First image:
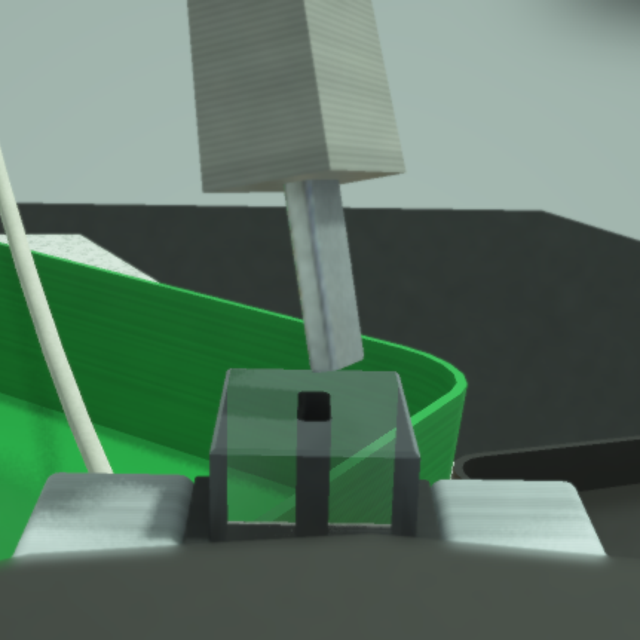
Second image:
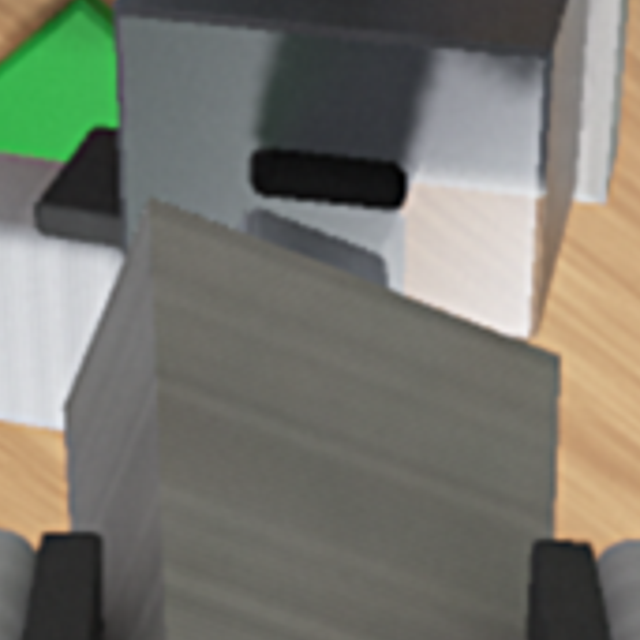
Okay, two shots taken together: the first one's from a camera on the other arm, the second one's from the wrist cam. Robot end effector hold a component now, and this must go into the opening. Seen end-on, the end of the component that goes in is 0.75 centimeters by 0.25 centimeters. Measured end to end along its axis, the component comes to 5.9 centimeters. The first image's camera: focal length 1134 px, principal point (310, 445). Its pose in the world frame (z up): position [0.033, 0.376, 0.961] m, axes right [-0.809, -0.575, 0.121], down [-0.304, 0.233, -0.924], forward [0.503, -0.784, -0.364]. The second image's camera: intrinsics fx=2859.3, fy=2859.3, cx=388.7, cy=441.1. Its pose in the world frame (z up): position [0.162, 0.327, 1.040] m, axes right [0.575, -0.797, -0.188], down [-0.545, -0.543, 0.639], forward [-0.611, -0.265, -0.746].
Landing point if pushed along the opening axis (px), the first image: (337, 406)
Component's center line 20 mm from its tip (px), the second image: (312, 429)
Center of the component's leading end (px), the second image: (310, 251)
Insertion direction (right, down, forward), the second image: [0.18, -0.56, 0.81]
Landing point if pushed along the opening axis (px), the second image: (325, 214)
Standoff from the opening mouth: 0.36 cm
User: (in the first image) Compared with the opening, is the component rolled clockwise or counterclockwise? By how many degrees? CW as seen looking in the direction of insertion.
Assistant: 21 degrees clockwise
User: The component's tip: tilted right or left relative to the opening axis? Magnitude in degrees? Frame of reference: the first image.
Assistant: 10 degrees right
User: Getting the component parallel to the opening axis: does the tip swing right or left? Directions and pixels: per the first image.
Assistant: Left
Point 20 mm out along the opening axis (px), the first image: (319, 164)
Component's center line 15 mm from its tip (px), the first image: (311, 183)
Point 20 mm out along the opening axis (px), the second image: (235, 407)
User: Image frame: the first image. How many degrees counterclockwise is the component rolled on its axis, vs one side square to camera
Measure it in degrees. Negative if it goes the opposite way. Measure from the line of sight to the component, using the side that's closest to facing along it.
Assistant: -21
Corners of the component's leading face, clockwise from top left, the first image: (308, 373), (340, 361), (366, 358), (336, 370)
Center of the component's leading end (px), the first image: (338, 365)
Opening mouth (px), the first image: (314, 405)
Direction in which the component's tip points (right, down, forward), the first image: [0.15, 0.98, 0.16]
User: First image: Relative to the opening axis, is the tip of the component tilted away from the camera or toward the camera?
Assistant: Toward
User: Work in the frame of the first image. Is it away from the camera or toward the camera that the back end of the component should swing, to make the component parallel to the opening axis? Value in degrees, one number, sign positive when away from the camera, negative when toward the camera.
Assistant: -12
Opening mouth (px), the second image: (328, 179)
